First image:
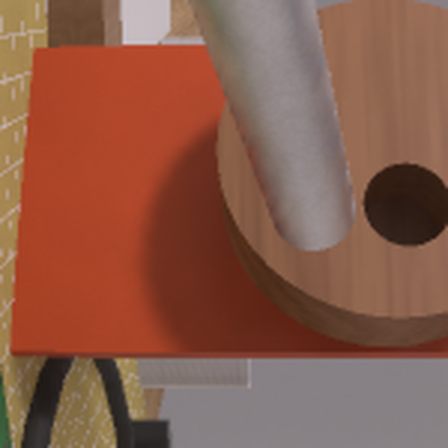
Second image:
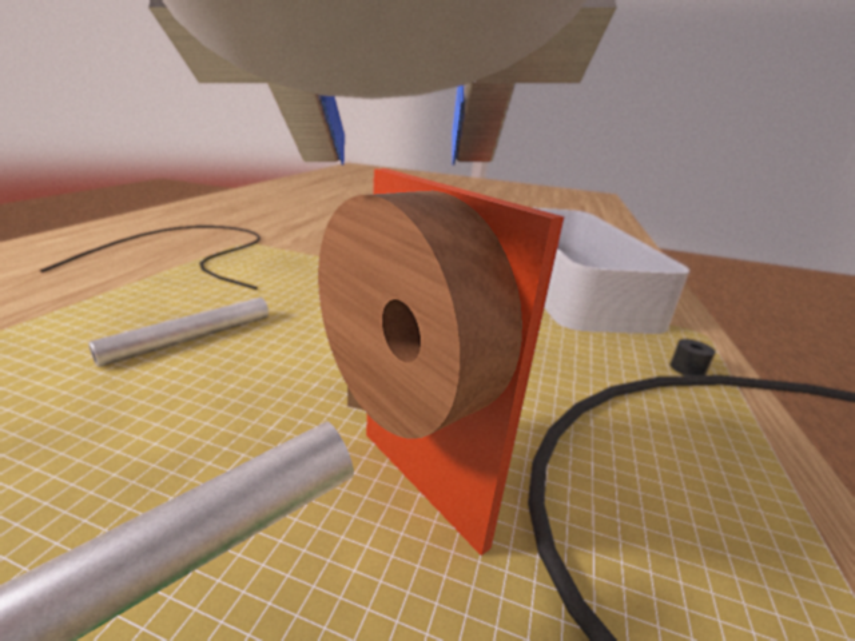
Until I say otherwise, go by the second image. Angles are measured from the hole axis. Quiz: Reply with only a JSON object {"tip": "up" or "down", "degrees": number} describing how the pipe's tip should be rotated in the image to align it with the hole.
{"tip": "down", "degrees": 5}
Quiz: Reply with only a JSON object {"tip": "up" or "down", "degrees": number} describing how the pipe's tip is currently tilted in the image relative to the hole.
{"tip": "up", "degrees": 5}
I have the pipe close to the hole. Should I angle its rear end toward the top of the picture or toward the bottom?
Top
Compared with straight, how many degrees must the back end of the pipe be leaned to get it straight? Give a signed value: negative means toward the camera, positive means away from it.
-7°
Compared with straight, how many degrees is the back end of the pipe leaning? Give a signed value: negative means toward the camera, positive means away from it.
+7°
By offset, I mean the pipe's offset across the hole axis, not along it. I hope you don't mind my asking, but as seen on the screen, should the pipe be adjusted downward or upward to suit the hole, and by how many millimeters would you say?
Upward, 24.1 mm
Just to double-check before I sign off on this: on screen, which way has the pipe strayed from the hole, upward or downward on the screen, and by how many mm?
Downward, 24.1 mm
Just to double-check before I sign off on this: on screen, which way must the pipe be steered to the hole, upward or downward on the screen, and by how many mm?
Upward, 24.1 mm
